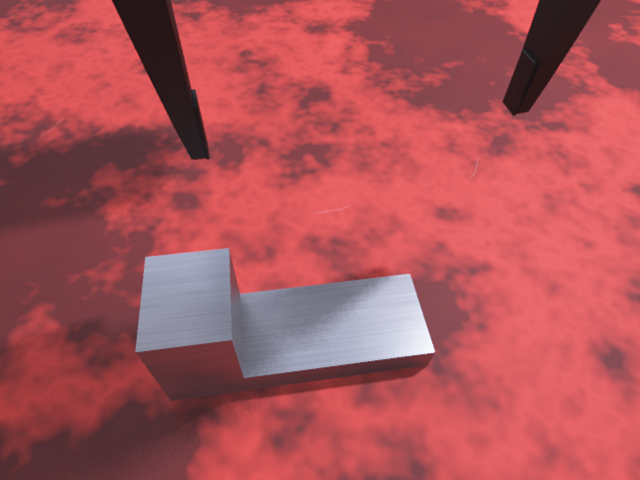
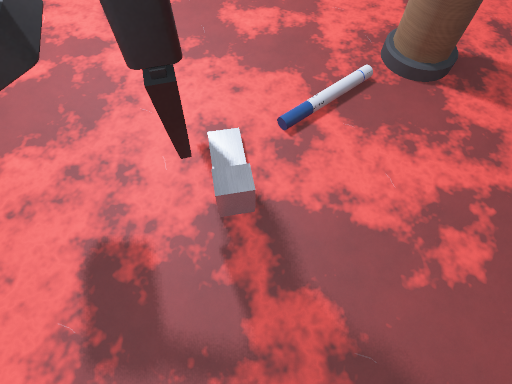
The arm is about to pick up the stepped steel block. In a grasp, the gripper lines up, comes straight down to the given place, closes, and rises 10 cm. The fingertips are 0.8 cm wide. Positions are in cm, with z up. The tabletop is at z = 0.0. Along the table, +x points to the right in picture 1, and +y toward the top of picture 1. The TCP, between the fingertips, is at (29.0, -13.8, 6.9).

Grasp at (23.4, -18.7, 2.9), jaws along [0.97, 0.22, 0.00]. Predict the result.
It's held firmly, and lifts cleanly.
